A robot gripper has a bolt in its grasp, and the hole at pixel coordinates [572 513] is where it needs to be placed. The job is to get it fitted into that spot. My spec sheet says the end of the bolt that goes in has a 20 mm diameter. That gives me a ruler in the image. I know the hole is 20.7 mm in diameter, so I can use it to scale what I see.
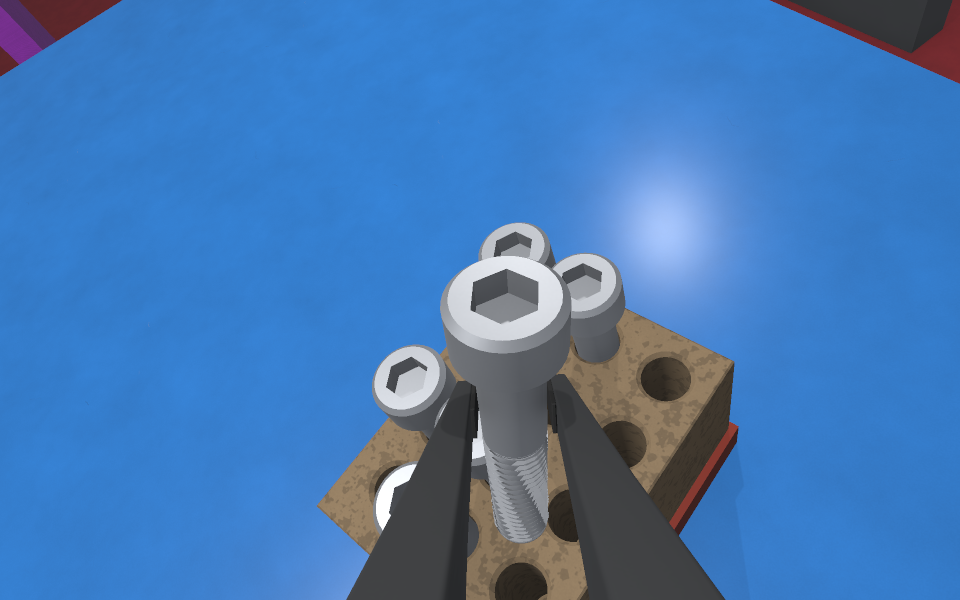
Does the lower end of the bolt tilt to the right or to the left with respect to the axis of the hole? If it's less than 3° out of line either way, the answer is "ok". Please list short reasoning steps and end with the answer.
Lower end at (521, 518)
50 mm back along its center line: (516, 448)
If it were straight, that would be at (485, 475)
The difference has a component of 29.8 px to the right
At about 3.17 px/mm, that's 29.8 / 3.17 = 9.4 mm
Its tail end leans asin(9.4 / 50) = 11° that way, so its lower end points to the left
Answer: Left
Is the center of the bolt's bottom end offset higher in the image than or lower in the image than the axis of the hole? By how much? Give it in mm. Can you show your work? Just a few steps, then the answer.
Lower end at (521, 518), hole at (572, 513)
Gap along the axis ≈ 23.2 mm
Pushed straight in, it lands at (533, 533)
Its miss has a component of 17.2 px toward the bottom of the picture
Scale that way ≈ 2.6 px/mm
Offset = 17.2 / 2.6 = 6.6 mm
Answer: Lower, 6.6 mm
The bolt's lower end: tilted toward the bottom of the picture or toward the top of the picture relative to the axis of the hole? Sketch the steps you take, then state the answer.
Lower end at (521, 518)
50 mm back along its center line: (516, 448)
If it were straight, that would be at (485, 475)
The difference has a component of 26.2 px toward the top of the picture
At about 3.16 px/mm, that's 26.2 / 3.16 = 8.3 mm
Its tail end leans asin(8.3 / 50) = 10° that way, so its lower end points toward the bottom of the picture
Answer: Down
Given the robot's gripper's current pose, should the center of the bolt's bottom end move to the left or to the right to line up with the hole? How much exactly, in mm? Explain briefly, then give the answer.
Lower end at (521, 518), hole at (572, 513)
Gap along the axis ≈ 23.2 mm
Pushed straight in, it lands at (533, 533)
Its miss has a component of 39.2 px to the left
Scale that way ≈ 2.52 px/mm
Offset = 39.2 / 2.52 = 15.6 mm
Answer: Right, 15.6 mm
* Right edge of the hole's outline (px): (598, 511)
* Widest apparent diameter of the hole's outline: 53 px
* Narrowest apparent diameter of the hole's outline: 52 px
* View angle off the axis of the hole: 17°
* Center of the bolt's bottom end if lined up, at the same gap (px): (562, 496)
